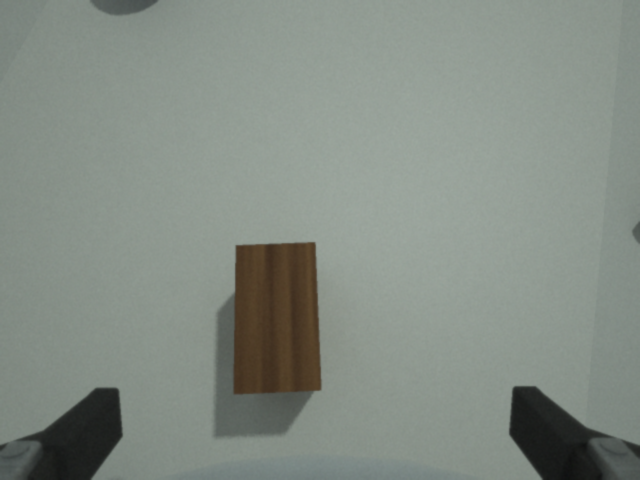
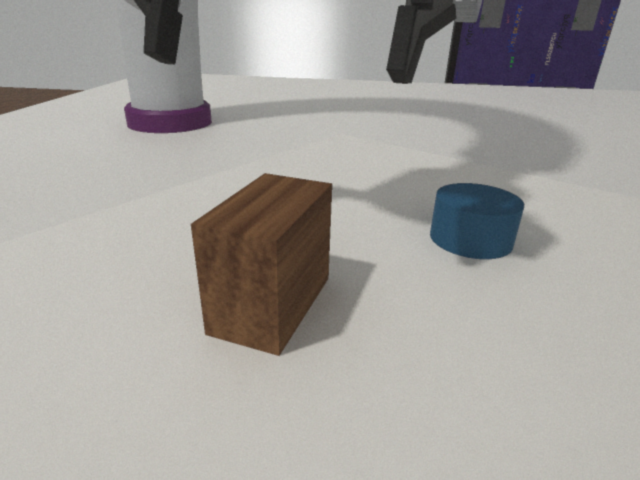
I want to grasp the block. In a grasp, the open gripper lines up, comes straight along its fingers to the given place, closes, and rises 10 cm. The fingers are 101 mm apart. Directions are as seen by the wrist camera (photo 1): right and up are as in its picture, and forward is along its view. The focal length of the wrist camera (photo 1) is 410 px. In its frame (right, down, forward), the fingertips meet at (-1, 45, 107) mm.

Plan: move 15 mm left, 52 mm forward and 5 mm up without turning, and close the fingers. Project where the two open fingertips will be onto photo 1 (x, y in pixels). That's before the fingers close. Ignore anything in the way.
(149, 343) and (409, 342)

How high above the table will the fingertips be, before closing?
44 mm

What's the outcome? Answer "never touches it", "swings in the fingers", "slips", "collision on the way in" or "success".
success
